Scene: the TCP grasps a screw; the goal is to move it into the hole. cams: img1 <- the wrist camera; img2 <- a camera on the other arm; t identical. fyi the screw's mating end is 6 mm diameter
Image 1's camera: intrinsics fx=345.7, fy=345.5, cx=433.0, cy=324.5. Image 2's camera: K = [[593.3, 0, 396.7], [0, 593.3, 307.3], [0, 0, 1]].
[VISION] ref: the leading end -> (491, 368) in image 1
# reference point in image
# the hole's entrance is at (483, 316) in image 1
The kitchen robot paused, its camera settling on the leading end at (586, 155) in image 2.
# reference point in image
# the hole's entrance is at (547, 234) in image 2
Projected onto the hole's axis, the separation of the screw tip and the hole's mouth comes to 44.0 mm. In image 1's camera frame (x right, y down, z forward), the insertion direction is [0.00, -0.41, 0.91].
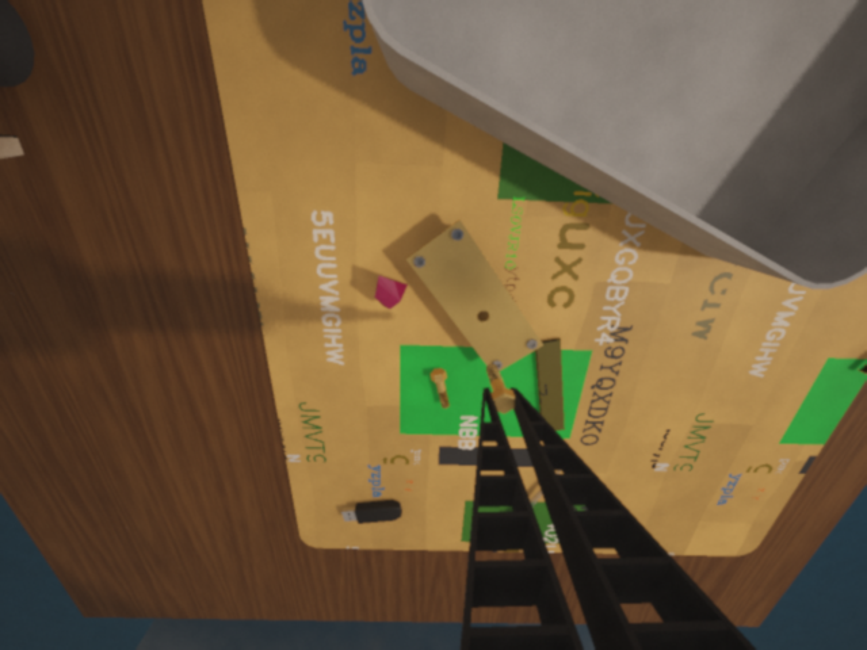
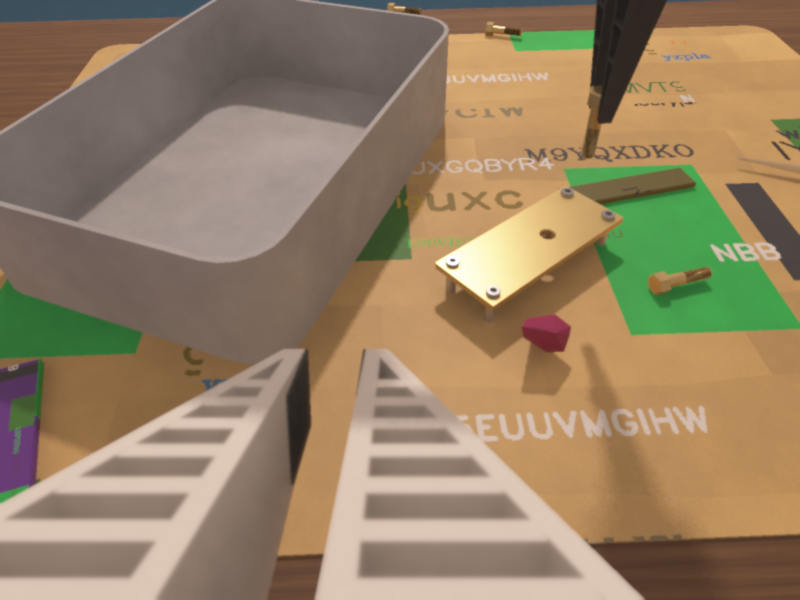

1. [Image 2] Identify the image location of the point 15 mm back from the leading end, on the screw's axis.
(594, 123)
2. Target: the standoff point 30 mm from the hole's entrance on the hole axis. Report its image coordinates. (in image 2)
(558, 182)
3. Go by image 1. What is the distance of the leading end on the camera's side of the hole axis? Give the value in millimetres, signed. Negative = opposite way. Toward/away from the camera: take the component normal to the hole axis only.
-8.6
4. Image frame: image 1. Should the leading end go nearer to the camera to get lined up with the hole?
yes
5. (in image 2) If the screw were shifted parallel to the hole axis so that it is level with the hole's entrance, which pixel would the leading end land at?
(567, 234)
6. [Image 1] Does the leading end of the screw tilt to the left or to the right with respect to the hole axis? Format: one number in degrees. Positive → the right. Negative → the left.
-1
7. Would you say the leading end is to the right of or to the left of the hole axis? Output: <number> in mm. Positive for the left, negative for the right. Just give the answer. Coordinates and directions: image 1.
4.3
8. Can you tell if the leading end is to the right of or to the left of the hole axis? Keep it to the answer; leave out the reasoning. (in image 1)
left
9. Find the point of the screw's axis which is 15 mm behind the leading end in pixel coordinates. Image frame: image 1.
(497, 385)
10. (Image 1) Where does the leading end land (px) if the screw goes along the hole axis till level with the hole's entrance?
(480, 331)
